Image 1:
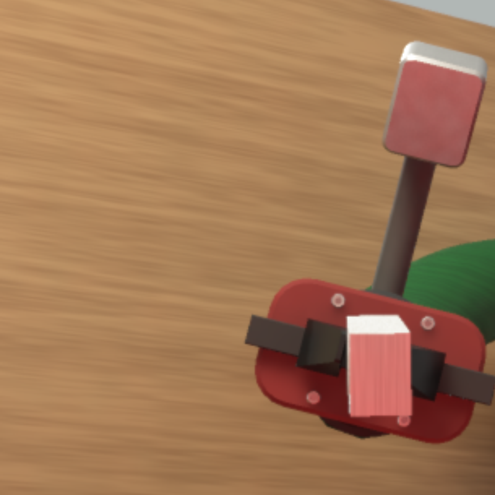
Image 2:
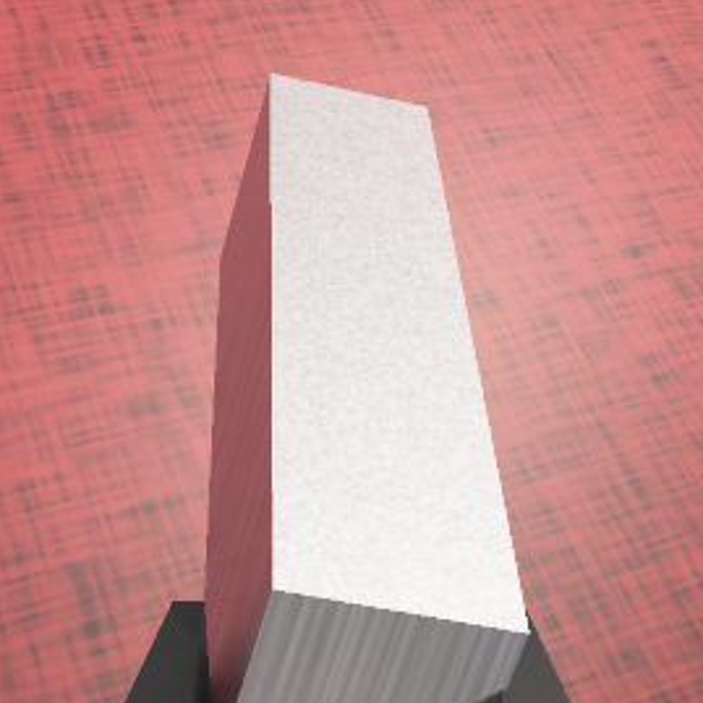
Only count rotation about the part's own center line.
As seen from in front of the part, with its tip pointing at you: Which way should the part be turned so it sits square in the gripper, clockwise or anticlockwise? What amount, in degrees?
15 degrees clockwise
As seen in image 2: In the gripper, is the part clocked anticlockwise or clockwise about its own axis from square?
Clockwise
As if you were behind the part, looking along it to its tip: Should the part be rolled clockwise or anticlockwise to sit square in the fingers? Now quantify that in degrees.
15 degrees anticlockwise
